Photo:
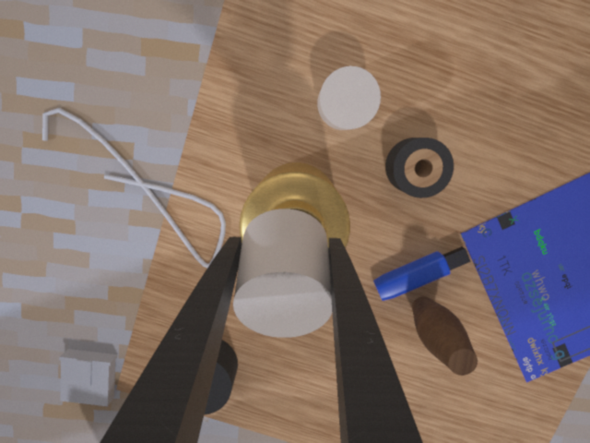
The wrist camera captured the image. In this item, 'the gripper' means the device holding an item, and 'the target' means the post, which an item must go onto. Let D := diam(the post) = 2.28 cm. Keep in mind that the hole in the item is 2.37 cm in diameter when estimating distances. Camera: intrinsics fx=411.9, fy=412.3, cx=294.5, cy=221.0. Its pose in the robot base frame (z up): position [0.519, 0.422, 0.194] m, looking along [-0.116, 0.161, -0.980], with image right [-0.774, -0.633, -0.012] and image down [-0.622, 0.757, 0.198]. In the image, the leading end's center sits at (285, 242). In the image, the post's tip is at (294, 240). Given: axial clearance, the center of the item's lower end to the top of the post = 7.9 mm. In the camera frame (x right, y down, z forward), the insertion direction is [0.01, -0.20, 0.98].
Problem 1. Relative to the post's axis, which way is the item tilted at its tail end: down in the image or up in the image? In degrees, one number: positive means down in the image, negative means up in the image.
27.1
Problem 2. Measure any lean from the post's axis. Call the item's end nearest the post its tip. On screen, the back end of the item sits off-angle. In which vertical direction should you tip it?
Up
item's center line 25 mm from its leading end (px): (283, 302)
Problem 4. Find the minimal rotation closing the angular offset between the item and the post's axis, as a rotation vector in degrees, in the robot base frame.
[21, 18, 0]
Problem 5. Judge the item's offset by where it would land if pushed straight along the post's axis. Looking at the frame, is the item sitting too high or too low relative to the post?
Too high
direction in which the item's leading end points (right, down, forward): [0.00, -0.62, 0.78]
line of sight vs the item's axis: 41.4°
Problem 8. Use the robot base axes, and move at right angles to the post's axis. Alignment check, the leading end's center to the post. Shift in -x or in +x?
-x
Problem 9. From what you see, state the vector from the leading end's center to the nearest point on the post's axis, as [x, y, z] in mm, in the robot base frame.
[-3.0, -0.7, 0.0]
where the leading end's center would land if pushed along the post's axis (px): (285, 236)
